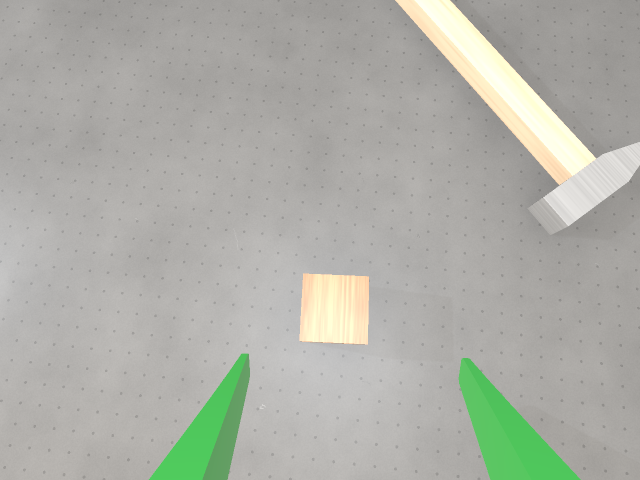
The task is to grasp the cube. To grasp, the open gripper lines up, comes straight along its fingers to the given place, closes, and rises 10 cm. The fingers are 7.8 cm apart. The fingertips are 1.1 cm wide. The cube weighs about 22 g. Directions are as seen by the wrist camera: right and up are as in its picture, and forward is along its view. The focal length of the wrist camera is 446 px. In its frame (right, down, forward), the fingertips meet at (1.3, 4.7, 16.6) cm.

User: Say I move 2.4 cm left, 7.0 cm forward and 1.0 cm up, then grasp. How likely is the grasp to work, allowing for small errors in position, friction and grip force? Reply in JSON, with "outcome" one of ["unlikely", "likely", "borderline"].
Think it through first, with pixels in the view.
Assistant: Open fingertips: (224, 309) and (372, 311)
Their height above the table: 1.9 cm
Way in: clear.
The fingers overlap it by 2.1 cm from their tips.
Width at the pads: 3.3 cm
Once gripped, the pads press on it head-on.
Weight: about 22 g
Center of mass: (334, 310)
The pads can hold that.
Answer: {"outcome": "likely"}
